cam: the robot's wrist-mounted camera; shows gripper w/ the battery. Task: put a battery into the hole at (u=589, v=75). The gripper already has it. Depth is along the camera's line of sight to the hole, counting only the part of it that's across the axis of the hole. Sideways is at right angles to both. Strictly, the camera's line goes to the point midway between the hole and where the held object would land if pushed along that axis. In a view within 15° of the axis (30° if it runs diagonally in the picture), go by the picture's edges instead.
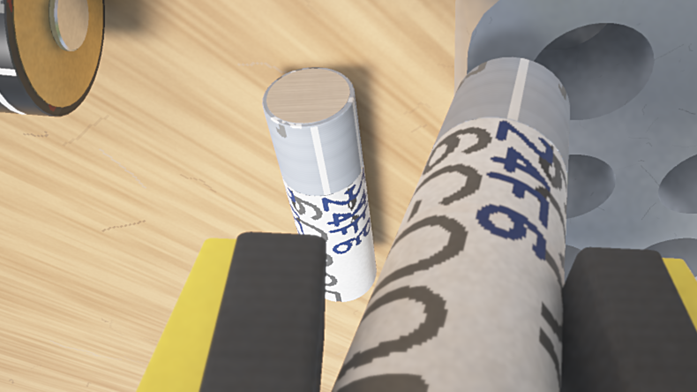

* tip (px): (510, 110)
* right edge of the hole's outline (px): (653, 55)
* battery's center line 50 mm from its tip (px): (455, 358)
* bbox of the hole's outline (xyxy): [527, 22, 653, 120]
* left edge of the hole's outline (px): (528, 93)
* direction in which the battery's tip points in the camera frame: [0.26, -0.51, 0.82]
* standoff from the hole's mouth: 0.0057 m
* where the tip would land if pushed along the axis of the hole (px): (505, 87)
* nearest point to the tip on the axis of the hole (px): (598, 98)

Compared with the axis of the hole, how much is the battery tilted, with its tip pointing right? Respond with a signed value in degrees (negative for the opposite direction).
9

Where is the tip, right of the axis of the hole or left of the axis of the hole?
left

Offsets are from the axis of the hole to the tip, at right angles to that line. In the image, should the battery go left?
No

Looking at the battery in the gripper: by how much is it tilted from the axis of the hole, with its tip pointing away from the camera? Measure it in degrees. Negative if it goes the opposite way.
20

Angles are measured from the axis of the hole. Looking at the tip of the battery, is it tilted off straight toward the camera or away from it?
Away
